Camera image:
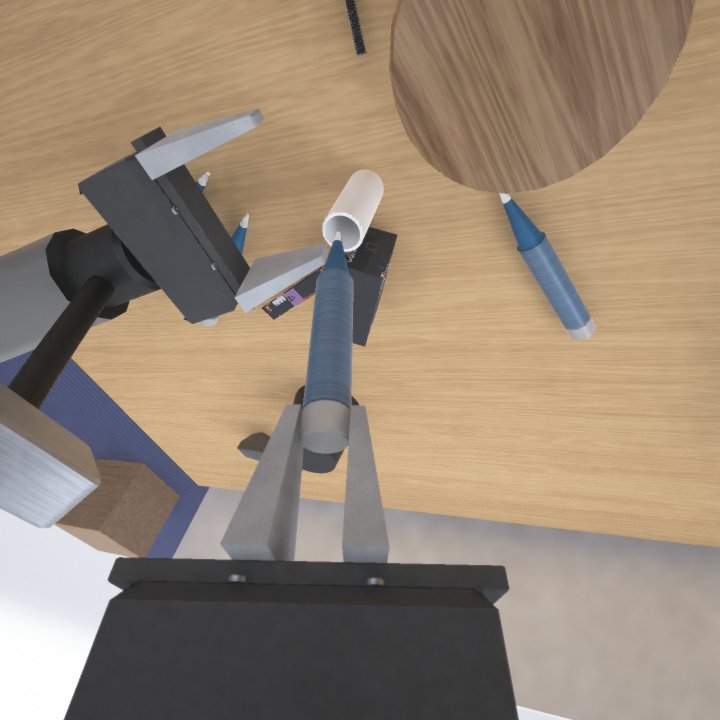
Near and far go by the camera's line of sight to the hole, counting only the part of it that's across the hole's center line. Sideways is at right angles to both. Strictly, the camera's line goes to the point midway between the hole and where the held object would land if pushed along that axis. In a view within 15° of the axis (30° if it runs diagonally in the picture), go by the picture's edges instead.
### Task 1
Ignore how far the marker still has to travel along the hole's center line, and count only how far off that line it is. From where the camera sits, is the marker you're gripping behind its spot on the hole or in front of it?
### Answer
Behind
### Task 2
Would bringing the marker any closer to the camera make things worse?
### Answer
No
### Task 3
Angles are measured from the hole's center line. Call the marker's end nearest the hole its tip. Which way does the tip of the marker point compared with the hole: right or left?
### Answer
Left
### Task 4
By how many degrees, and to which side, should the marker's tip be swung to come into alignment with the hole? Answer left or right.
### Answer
14 degrees, right
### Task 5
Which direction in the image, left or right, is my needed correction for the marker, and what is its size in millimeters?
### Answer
Right, 2.0 mm
